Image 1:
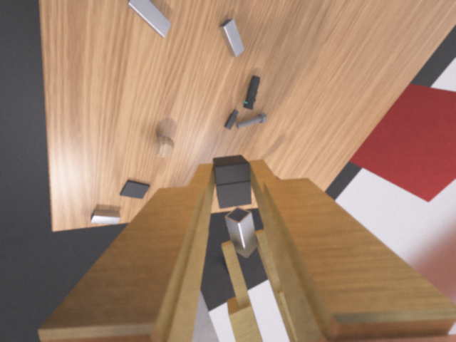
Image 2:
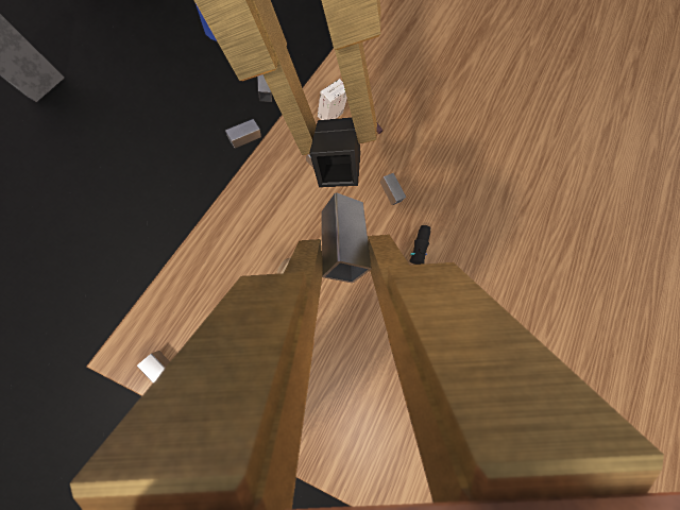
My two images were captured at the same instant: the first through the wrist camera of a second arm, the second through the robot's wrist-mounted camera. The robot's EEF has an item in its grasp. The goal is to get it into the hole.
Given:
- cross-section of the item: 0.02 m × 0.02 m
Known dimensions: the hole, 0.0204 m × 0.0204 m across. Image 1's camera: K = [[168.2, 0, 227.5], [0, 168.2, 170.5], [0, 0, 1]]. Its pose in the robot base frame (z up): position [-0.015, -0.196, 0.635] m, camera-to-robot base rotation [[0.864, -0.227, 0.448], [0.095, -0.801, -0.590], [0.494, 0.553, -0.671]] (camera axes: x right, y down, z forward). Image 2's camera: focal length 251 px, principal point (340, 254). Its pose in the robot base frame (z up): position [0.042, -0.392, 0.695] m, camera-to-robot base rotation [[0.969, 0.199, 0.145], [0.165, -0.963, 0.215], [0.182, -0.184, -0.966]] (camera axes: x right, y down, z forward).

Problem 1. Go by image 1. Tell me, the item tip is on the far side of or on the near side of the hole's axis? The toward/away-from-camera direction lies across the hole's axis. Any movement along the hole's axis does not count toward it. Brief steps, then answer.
Image 1: tip at (237, 214), hole at (232, 199)
Image 2: tip at (341, 207), hole at (335, 170)
Let g be the gap along the axis, d the offset away from image 1's camera, and s the offset to the right in image 1
s ≈ 3.7 mm
In image 1 it looks 15.6 mm out along the axis: 0.88 g - 0.48 d + 0.01 s = 15.6
In image 2 it looks 20.9 mm out along the axis: 0.64 g + 0.7 d - 0.33 s = 20.9
Solving: g = 23.3 mm, d = 10.3 mm
Final answer: Far side

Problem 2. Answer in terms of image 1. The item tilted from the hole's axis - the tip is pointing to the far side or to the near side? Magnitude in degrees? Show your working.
Tip at (237, 214)
30 mm back along its center line: (243, 237)
If it were straight, that would be at (239, 238)
The difference has a component of 1.2 px to the far side
At about 0.66 px/mm, that's 1.2 / 0.66 = 1.8 mm
Its back end leans asin(1.8 / 30) = 3° that way, so its tip points to the near side
Final answer: Near side, 3 deg

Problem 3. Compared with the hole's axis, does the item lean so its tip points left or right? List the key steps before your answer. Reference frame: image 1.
Tip at (237, 214)
30 mm back along its center line: (243, 237)
If it were straight, that would be at (239, 238)
The difference has a component of 3.5 px right
At about 0.94 px/mm, that's 3.5 / 0.94 = 3.7 mm
Its back end leans asin(3.7 / 30) = 7° that way, so its tip points left
Final answer: Left

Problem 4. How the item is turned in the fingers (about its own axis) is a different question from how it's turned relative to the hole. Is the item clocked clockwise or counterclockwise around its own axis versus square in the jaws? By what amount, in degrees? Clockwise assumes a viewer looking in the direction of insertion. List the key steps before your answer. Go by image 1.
Across its tip, its midline runs from (231, 220) to (244, 209)
Square in the fingers, that would run from (228, 217) to (247, 211)
So it's rolled about 32° clockwise
Final answer: Clockwise, 32 deg
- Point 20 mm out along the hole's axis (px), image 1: (234, 218)
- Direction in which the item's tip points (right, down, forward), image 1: [-0.20, -0.90, -0.38]
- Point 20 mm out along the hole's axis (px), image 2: (331, 192)
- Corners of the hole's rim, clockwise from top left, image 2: (316, 157), (349, 155), (352, 182), (322, 183)
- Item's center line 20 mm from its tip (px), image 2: (343, 234)
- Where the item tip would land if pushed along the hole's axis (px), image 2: (345, 182)
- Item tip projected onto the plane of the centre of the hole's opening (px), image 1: (236, 193)

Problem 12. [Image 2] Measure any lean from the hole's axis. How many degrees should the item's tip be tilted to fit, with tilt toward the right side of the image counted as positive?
8°

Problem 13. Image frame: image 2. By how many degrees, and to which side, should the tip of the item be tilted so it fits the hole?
8° to the right
